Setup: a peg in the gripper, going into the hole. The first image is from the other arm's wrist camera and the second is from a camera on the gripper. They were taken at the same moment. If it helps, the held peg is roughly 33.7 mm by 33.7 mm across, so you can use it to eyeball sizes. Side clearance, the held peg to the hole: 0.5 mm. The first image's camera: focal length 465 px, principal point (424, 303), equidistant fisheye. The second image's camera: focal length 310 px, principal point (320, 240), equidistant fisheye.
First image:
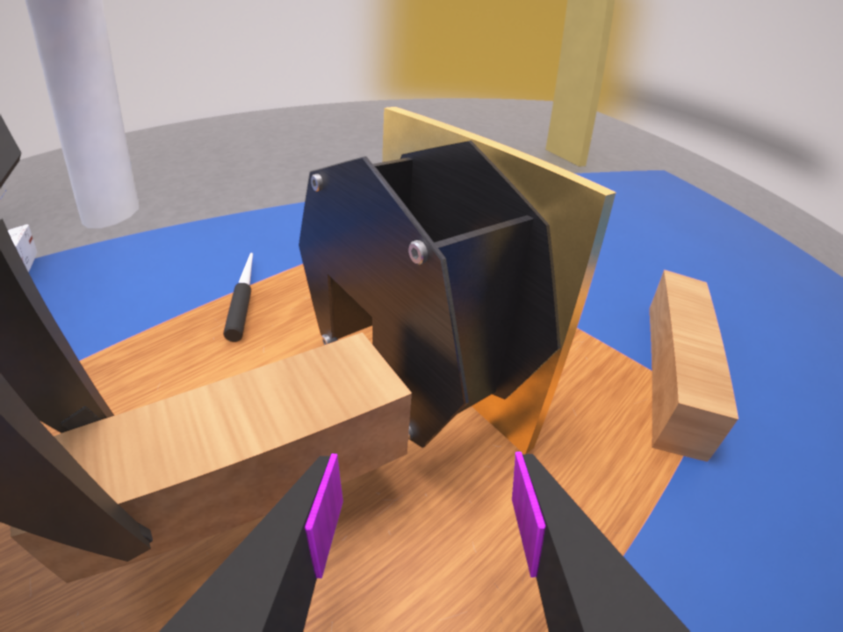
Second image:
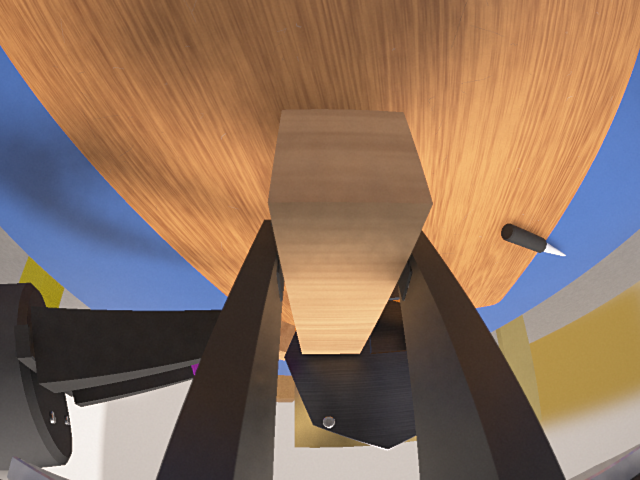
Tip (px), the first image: (384, 394)
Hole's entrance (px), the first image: (349, 328)
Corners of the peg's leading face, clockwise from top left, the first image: (362, 332), (411, 393), (407, 454), (364, 395)
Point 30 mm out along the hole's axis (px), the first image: (286, 353)
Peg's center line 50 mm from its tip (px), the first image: (254, 444)
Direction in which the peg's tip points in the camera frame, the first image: [0.84, -0.28, 0.47]
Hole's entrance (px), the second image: (396, 324)
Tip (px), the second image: (330, 326)
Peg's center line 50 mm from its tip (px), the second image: (334, 294)
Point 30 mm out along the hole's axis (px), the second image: (404, 307)
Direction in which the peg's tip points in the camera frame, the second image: [0.00, 0.55, 0.83]
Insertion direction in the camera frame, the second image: [0.08, 0.54, 0.84]
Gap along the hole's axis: 9.7 mm
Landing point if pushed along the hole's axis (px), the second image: (331, 331)
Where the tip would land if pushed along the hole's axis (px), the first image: (406, 383)
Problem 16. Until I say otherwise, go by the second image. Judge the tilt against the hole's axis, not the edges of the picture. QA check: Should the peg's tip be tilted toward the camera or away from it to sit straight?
The tip should be tilted 2° away from the camera.
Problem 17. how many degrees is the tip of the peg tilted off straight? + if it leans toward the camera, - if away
+2°
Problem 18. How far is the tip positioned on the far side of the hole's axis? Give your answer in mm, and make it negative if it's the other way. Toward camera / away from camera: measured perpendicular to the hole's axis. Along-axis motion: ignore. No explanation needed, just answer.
-12.2
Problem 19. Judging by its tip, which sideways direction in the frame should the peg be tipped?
Right
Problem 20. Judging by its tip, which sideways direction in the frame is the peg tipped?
Left
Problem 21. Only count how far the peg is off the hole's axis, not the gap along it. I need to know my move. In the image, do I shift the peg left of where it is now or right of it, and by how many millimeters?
Right of it, 40.0 mm
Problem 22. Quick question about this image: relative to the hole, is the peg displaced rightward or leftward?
It's displaced leftward.
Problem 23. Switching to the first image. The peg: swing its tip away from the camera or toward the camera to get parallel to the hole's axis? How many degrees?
Away, 3°
